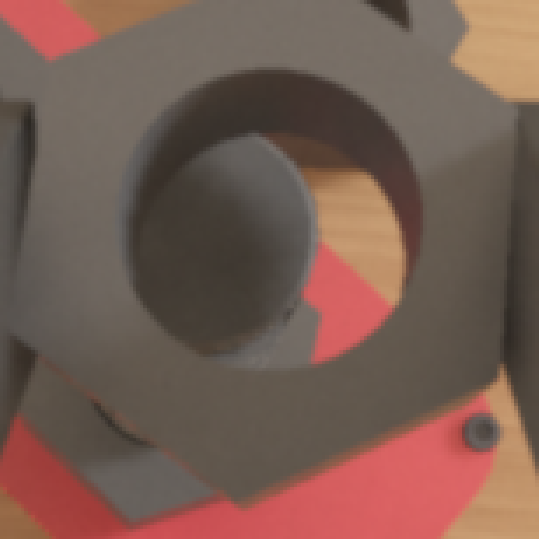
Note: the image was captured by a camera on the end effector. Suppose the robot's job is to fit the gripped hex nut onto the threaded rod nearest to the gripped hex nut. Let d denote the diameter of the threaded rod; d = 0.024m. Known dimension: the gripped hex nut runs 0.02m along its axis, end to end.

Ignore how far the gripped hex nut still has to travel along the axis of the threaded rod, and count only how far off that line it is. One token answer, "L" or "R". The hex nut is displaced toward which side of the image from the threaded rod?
R
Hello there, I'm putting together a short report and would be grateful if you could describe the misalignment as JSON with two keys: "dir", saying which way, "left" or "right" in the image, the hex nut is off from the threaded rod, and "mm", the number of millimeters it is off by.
{"dir": "right", "mm": 6.3}
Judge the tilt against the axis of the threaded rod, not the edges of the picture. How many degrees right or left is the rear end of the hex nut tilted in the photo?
6° left.
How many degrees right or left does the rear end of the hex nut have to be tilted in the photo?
6° right.
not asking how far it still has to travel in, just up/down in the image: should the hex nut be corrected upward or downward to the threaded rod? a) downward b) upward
b
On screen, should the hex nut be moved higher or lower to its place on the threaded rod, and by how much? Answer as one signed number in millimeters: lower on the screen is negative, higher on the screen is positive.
+4.5 mm
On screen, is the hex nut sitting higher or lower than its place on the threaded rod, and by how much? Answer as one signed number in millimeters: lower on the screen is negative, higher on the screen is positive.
-4.5 mm
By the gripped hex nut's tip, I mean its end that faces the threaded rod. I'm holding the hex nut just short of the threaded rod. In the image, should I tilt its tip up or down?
Down
